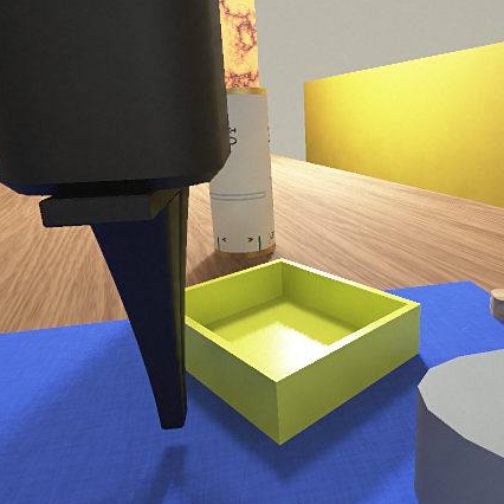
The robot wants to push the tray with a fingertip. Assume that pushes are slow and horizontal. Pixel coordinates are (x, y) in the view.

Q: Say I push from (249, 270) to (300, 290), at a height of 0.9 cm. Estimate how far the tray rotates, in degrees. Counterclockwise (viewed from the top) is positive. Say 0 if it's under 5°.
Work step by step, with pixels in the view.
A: In the view, it goes mostly right.
The center of mass is at (281, 333).
The push's line passes above the center of mass.
Pushing right, above the center of mass, turns it clockwise.
Answer: -13
